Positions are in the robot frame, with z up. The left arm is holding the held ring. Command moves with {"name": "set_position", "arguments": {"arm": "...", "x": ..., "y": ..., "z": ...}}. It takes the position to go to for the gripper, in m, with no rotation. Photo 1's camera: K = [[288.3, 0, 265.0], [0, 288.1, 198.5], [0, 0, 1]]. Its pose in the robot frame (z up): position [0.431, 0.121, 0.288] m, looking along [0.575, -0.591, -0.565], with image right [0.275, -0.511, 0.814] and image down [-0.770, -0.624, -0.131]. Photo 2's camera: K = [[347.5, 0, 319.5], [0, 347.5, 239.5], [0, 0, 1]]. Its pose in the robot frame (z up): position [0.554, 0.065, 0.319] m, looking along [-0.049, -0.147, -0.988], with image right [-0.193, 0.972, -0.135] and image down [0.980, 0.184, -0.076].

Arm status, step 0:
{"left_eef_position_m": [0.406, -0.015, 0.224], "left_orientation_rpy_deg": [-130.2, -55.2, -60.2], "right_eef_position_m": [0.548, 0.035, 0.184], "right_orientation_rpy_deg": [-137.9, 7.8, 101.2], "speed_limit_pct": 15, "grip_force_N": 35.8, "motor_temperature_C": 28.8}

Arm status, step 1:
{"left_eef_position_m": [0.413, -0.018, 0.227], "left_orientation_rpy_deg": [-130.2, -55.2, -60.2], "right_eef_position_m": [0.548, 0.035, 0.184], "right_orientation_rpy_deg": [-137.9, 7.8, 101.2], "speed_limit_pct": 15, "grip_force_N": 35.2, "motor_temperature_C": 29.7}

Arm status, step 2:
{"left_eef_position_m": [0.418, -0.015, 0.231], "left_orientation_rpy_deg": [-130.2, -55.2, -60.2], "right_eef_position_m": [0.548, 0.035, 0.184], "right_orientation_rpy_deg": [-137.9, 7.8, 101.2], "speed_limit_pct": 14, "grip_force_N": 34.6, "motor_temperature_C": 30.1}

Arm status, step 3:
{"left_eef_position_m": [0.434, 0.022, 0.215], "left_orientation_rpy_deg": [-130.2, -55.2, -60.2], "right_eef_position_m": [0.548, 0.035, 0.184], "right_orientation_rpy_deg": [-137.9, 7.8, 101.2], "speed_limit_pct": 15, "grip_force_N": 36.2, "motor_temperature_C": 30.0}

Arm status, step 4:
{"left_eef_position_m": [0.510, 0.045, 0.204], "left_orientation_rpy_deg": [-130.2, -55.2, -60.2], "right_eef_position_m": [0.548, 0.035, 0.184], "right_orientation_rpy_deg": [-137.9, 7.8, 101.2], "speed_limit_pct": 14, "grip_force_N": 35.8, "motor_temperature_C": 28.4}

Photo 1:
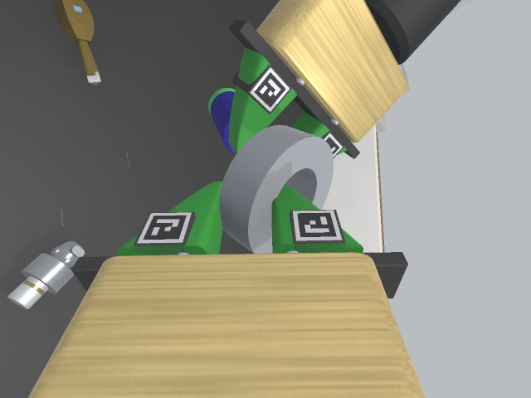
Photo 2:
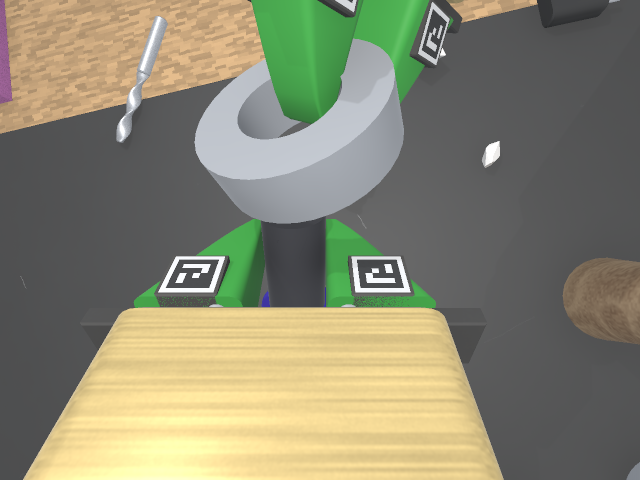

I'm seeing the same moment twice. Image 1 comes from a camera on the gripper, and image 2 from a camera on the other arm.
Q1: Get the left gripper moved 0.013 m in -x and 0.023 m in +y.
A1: {"name": "set_position", "arguments": {"arm": "left", "x": 0.497, "y": 0.068, "z": 0.204}}
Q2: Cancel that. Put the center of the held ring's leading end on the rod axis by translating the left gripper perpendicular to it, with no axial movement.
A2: {"name": "set_position", "arguments": {"arm": "left", "x": 0.513, "y": 0.039, "z": 0.207}}
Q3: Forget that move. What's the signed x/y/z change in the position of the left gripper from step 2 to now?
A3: [0.092, 0.060, -0.027]
